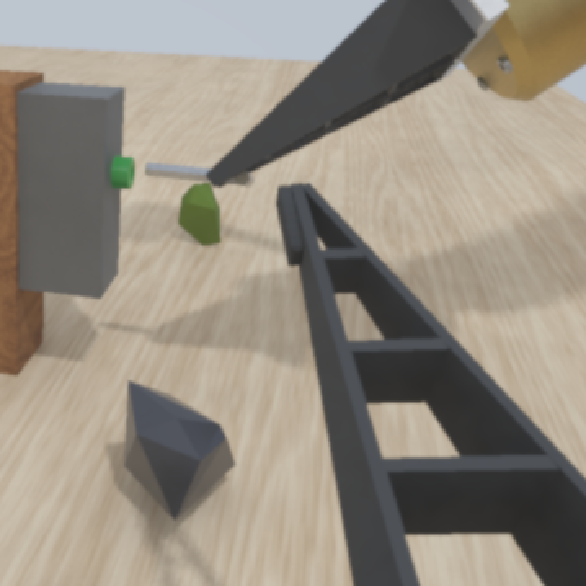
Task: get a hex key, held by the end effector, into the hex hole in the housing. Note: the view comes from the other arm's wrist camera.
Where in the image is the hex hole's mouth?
(132, 173)
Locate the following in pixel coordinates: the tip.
(146, 169)
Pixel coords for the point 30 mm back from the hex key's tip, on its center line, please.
(239, 178)
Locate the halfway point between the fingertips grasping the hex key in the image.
(212, 181)
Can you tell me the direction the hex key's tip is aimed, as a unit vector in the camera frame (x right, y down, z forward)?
[-0.95, -0.13, 0.30]
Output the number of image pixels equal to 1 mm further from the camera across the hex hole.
0.6
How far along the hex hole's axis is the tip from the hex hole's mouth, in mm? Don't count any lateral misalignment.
4.8 mm
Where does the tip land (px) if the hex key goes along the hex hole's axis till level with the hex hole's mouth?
(132, 167)
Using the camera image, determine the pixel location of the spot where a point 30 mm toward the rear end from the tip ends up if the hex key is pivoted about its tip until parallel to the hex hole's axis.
(239, 177)
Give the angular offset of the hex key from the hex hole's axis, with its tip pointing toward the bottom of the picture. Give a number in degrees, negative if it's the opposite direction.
-1
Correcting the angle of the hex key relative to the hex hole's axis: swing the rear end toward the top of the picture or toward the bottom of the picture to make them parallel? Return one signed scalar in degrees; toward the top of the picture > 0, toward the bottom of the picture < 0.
1
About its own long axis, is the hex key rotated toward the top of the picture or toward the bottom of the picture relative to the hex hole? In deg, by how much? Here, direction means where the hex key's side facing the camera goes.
Unclear from this view: somewhere between 26° up and 23° down. A closer look or another angle would help.
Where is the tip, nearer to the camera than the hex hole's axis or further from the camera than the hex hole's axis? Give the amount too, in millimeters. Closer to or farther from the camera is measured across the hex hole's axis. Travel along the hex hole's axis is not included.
Hard to tell from this view: probably between 6.0 mm nearer and 6.0 mm further. I'd look again from closer, or from another side.
